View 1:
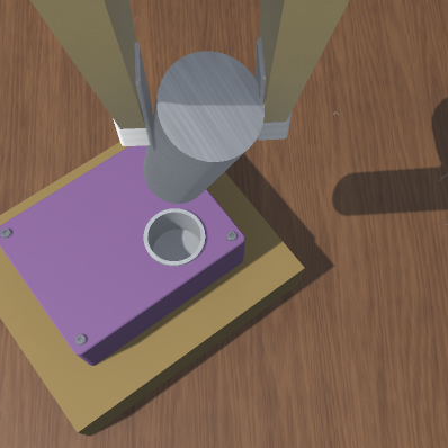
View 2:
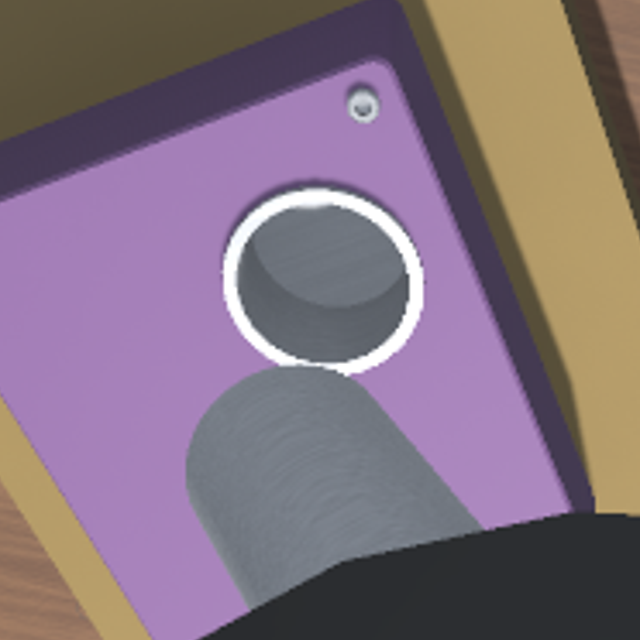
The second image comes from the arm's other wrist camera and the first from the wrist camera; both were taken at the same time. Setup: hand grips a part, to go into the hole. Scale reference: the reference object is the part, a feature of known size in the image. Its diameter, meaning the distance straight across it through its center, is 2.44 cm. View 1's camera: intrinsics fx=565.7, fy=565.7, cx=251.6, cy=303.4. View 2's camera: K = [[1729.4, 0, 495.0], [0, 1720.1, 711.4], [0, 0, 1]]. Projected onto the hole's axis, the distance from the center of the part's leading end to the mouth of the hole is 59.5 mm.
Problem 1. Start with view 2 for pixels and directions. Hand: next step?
Tilt the part's rear end 20° left and 10° to the far side, pivoting on its tip. Move the part 6.2 mm to the far side. Then guide it straight in.
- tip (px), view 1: [177, 170]
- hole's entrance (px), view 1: [174, 236]
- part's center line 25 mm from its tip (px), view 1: [184, 157]
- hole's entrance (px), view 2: [323, 286]
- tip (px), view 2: [290, 464]
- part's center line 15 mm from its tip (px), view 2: [330, 522]
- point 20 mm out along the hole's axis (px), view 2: [311, 351]
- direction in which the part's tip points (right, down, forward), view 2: [-0.38, -0.52, 0.76]
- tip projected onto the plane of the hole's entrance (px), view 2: [329, 246]
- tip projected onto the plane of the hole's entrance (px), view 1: [187, 235]
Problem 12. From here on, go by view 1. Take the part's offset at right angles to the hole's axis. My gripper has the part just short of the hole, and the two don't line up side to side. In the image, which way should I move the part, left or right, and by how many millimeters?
Left, 6.2 mm
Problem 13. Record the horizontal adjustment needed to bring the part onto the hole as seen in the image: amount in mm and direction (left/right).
6.2 mm left
